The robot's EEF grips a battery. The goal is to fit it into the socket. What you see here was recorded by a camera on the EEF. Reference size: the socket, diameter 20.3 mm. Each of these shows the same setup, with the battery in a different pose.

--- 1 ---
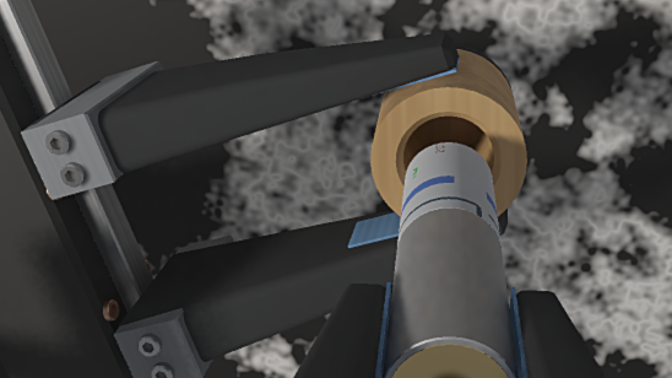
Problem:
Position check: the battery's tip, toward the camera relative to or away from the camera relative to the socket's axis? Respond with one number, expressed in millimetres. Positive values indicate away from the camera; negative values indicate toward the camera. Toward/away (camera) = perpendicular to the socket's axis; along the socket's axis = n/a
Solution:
0.0
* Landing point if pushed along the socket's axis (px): x=448, y=161

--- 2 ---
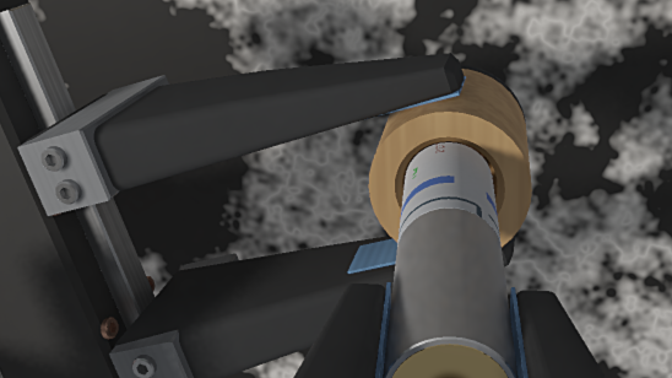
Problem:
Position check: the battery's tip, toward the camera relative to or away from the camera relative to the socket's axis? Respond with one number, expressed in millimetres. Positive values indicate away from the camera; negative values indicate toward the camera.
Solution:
-2.4
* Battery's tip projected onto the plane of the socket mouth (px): x=449, y=178

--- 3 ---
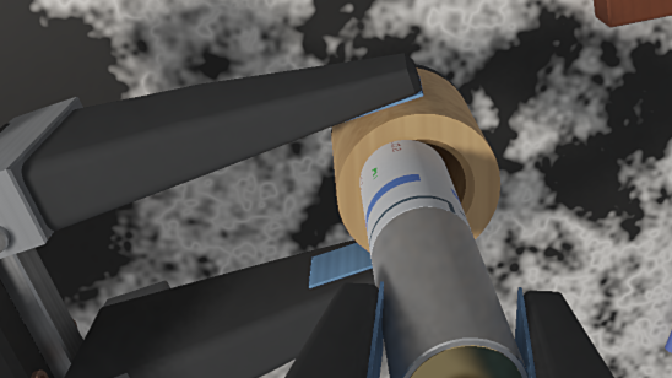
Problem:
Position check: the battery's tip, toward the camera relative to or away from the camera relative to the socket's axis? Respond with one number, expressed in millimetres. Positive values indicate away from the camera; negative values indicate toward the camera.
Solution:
-3.6
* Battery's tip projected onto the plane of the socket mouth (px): x=403, y=179

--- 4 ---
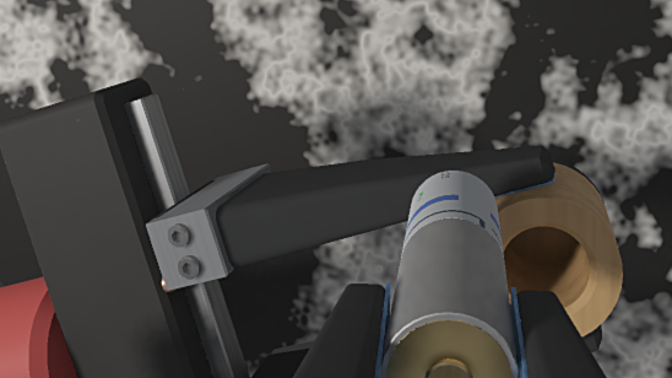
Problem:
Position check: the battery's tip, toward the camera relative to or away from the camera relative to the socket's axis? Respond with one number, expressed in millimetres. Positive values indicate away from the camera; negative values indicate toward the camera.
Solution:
-16.9
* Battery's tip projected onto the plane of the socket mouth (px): x=459, y=191

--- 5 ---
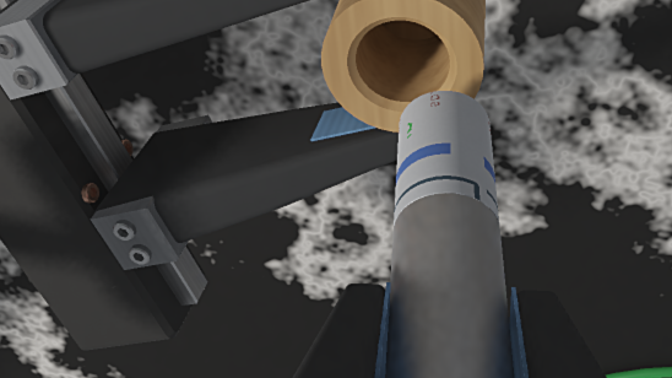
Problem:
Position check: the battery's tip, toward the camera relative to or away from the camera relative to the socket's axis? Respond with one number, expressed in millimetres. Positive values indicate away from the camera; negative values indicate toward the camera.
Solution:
+5.2
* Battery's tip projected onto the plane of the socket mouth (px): x=447, y=93

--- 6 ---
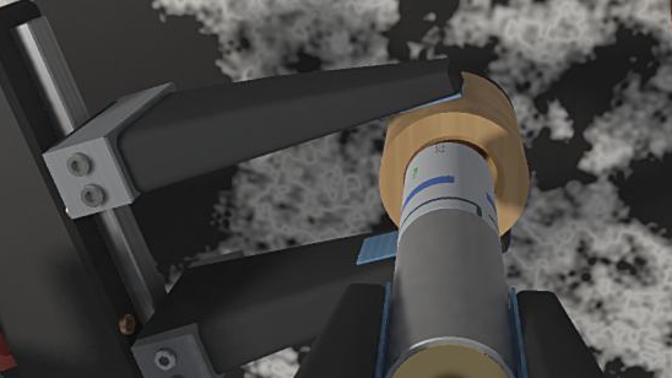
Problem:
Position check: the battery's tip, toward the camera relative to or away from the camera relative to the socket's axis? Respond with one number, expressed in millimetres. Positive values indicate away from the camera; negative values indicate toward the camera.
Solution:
-7.7
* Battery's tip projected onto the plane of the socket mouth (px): x=448, y=151
